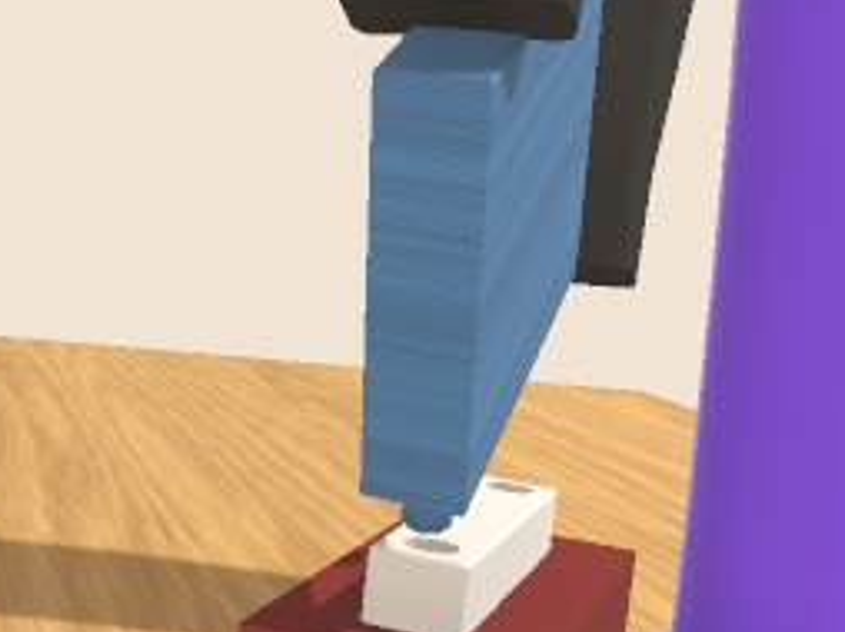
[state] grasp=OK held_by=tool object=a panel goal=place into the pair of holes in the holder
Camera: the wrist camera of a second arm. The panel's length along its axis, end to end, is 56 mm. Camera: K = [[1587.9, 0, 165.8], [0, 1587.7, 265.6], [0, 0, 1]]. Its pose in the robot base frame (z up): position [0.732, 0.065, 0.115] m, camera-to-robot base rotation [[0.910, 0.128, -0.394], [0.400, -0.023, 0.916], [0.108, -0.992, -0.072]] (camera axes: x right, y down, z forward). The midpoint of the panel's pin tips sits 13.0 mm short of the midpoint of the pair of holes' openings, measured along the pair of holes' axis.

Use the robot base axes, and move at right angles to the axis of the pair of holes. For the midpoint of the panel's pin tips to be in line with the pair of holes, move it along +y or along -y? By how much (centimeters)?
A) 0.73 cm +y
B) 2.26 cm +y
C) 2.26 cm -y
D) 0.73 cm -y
A
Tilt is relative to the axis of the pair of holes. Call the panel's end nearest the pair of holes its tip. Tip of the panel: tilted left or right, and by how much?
Right by 3°
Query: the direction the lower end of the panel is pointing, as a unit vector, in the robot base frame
[-0.04, 0.42, -0.91]
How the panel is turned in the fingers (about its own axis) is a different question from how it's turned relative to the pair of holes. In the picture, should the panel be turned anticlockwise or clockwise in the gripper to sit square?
clockwise
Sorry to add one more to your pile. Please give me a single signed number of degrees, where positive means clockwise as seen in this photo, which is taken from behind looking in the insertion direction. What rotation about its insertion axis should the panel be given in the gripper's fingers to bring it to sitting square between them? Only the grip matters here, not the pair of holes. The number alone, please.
3
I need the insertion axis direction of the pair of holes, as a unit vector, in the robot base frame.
[0.00, 0.00, -1.00]
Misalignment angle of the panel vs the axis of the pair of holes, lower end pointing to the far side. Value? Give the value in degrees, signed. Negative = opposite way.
25
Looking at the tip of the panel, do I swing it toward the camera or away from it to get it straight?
Toward
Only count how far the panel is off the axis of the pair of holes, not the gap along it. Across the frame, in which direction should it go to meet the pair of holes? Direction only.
right
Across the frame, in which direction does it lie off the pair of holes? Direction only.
left
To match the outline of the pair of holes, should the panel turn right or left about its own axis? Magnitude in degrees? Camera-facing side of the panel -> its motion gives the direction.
Left, 1°
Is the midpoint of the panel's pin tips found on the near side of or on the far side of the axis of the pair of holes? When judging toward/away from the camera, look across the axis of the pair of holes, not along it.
Near side
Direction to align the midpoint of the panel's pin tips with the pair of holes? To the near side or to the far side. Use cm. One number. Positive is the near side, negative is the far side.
-0.72
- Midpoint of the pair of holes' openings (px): (474, 513)
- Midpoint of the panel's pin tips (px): (476, 420)
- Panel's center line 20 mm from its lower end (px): (486, 277)
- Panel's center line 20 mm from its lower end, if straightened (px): (496, 259)
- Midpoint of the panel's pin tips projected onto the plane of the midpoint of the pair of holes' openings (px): (463, 523)
